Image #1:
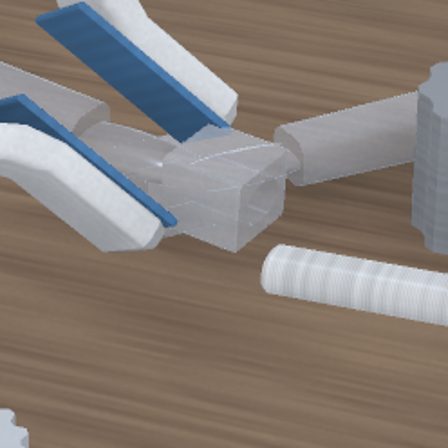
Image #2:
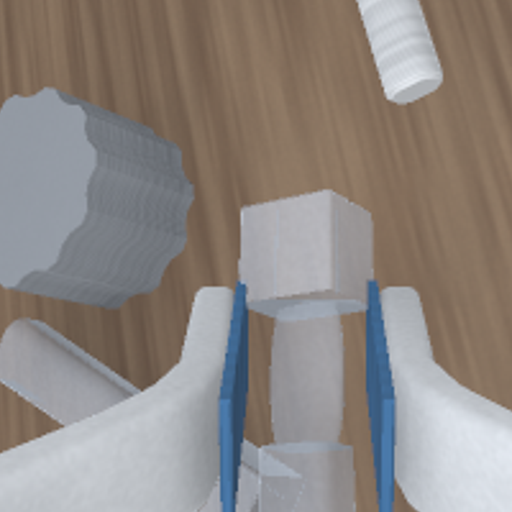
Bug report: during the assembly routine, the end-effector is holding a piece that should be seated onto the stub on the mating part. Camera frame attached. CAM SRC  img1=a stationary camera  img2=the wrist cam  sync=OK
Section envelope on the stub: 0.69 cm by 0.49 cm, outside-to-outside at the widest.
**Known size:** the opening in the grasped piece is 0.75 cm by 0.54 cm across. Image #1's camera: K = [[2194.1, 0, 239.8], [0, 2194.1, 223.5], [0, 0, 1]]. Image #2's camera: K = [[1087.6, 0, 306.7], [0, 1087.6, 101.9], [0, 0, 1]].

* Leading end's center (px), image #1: (262, 200)
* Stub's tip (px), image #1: (268, 267)
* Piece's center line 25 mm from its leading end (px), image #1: (100, 139)
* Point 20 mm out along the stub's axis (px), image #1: (112, 239)
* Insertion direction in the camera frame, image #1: [0.95, 0.17, -0.28]
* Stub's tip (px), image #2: (416, 91)
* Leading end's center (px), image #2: (306, 210)
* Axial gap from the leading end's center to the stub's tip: 6.7 mm
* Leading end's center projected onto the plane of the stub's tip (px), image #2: (294, 159)
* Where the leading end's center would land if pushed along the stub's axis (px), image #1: (312, 209)

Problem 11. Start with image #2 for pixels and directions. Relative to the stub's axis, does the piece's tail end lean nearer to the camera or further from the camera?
Further

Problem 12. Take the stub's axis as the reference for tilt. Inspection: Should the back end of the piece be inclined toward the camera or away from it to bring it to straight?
The back end should be inclined 2° toward the camera.

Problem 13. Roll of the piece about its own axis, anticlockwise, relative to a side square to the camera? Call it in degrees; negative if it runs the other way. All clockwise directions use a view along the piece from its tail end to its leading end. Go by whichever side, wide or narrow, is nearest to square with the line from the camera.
+32

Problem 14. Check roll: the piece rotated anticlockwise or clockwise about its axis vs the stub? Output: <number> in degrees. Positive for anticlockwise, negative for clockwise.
-2

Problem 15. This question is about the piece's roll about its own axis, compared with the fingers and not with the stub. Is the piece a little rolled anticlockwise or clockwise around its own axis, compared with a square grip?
Anticlockwise

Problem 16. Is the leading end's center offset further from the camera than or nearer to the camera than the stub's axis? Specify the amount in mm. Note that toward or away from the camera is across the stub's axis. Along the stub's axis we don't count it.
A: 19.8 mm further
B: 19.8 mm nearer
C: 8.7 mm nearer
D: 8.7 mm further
D

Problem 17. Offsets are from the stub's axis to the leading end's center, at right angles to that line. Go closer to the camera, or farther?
Closer.

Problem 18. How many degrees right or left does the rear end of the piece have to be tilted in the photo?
13° right.

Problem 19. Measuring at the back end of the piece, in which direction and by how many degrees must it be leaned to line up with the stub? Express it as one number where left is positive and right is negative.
-13°

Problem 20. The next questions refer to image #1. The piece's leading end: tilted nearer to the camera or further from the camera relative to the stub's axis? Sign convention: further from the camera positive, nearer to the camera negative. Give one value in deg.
-9

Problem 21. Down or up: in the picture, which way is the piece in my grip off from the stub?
up

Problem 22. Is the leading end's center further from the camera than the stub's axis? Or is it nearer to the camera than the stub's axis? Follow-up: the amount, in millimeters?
Further, 16.1 mm

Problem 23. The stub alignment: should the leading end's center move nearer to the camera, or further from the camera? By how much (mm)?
Nearer, 16.1 mm
